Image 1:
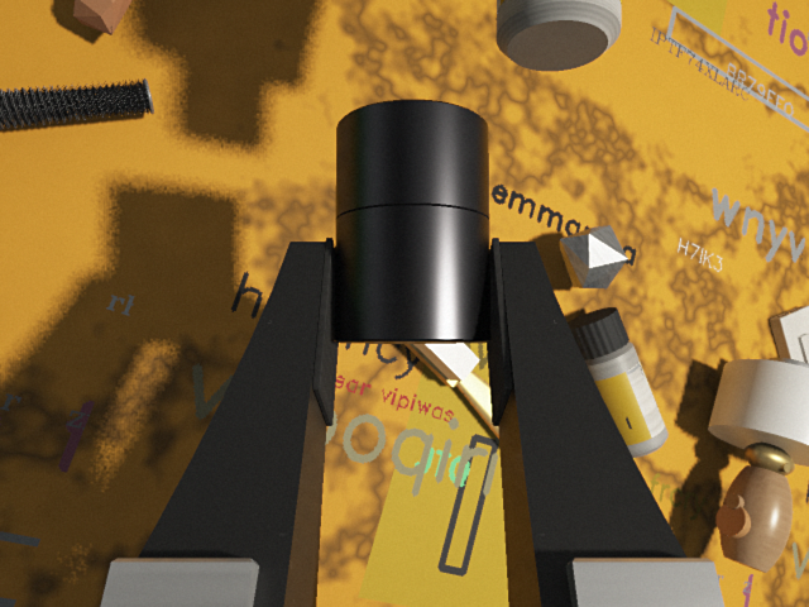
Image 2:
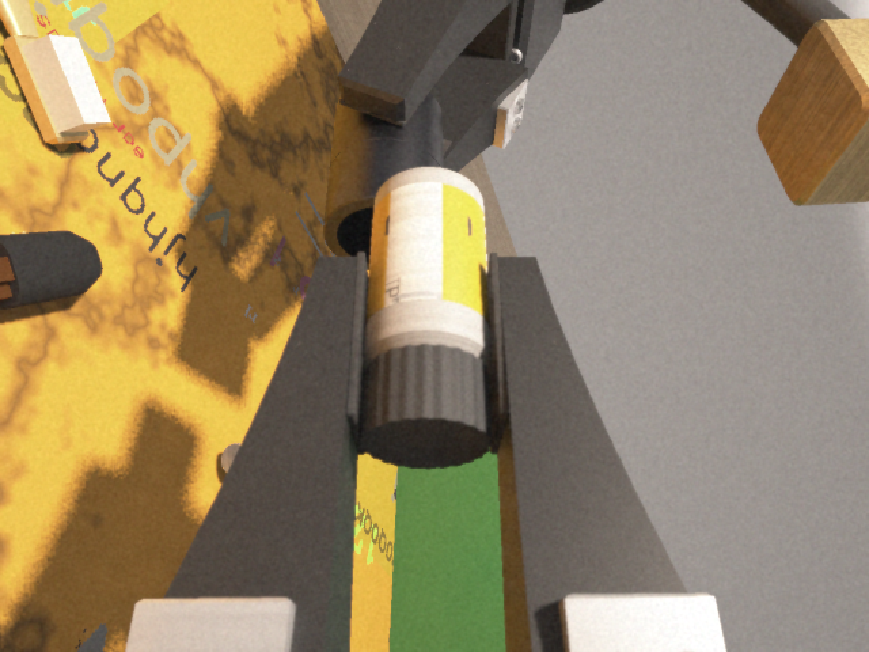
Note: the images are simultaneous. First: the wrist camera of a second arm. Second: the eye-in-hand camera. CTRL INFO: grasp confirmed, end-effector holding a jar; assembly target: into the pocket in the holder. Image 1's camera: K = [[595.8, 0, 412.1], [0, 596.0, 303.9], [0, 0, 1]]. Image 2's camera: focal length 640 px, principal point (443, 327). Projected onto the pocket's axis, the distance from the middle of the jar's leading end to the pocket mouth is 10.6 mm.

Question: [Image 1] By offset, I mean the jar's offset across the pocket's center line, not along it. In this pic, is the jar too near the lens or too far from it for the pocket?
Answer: Too near
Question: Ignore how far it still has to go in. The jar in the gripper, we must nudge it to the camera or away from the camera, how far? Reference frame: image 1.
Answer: Away from the camera, 7.5 mm.
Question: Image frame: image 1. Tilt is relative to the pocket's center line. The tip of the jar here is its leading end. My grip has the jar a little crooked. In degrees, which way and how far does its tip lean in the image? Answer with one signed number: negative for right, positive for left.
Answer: 2°
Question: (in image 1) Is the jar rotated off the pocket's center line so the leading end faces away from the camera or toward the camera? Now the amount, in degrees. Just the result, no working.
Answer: toward, 1 degree
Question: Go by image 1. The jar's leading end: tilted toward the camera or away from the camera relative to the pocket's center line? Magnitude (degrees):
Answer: toward, 1 degree
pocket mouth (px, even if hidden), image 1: (412, 130)
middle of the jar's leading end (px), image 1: (556, 47)
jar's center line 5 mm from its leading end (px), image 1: (557, 20)
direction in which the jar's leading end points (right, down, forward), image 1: [-0.04, 1.00, -0.09]
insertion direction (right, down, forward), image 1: [0.00, 1.00, -0.08]
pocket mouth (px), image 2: (384, 238)
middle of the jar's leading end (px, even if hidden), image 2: (429, 200)
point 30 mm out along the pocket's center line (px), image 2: (379, 349)
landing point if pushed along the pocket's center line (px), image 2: (429, 160)
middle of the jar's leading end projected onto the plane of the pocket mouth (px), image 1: (557, 107)
